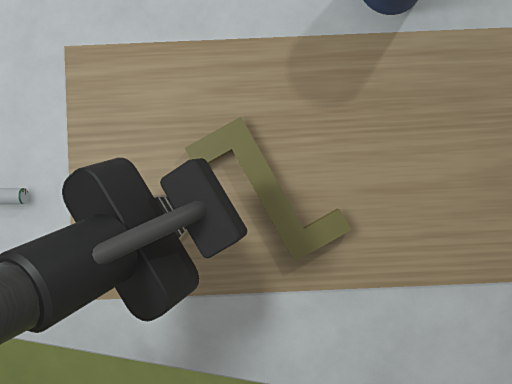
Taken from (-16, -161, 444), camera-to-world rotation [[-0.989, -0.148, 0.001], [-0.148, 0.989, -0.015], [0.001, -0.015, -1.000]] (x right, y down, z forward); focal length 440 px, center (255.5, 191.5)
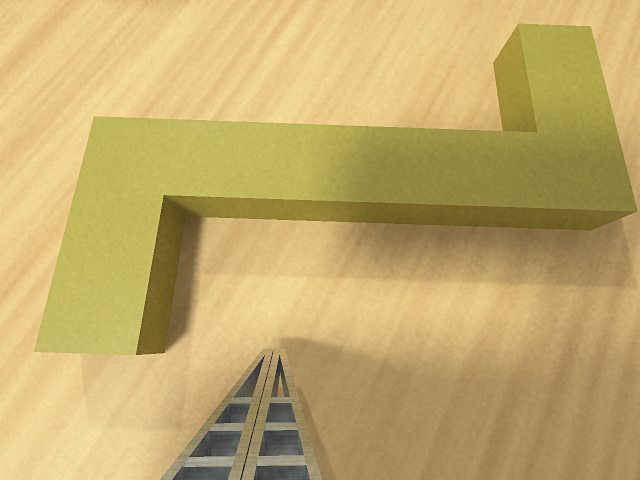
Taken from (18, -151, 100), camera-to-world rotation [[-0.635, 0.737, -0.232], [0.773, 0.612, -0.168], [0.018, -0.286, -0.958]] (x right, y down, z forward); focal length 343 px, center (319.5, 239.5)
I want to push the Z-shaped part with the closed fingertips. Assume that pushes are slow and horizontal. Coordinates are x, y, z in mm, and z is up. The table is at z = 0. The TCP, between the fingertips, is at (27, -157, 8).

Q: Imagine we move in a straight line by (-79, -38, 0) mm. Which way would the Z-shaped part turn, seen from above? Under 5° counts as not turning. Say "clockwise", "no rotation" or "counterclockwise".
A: clockwise

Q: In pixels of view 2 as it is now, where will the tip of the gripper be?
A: (347, 79)

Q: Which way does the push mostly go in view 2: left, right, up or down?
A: up

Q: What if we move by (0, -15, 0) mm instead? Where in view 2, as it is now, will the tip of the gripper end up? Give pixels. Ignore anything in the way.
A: (231, 317)
